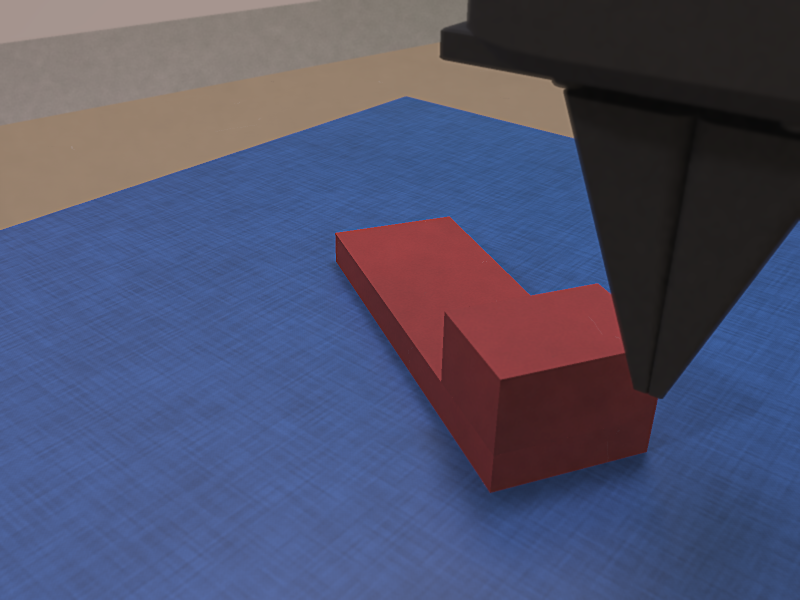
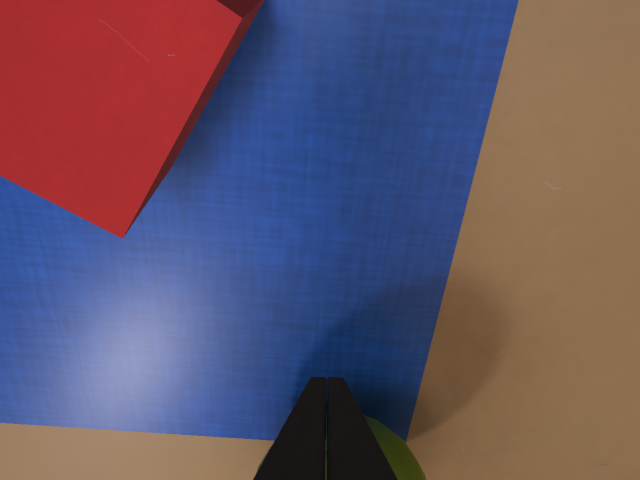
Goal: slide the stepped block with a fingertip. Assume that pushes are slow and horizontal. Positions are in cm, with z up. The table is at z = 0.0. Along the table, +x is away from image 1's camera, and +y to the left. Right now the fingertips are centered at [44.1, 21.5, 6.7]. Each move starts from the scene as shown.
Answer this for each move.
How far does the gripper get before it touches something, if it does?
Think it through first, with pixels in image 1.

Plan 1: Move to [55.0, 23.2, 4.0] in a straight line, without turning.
Path of the gripper's tip: [659, 381] to [506, 254]
Height above the table: 6.7 cm to 4.0 cm
Nothing is in the way.
Answer: All the way

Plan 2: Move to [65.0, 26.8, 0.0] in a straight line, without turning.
Path of the gripper's tip: [659, 381] to [395, 233]
Height above the table: 6.7 cm to 0.0 cm
After 18.1 cm, a finger hits the stepped block at [428, 243].
Answer: About 18.1 cm
